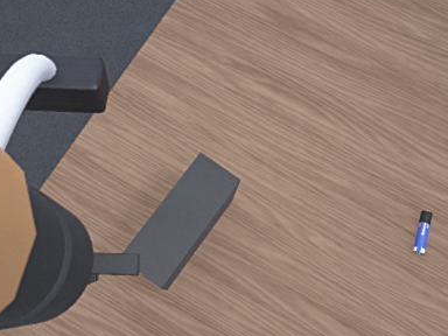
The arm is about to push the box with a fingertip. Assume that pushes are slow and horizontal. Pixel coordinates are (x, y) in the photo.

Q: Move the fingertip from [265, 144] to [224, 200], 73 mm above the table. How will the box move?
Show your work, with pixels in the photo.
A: In the photo, it goes mostly down.
The center of mass is at [182, 225]. Projected to the push's height, it's at [181, 219].
The push's line passes right of the center of mass.
Pushing down, right of the center of mass, turns it clockwise.
Answer: It slides, and turns clockwise by about 10° (seen from above).
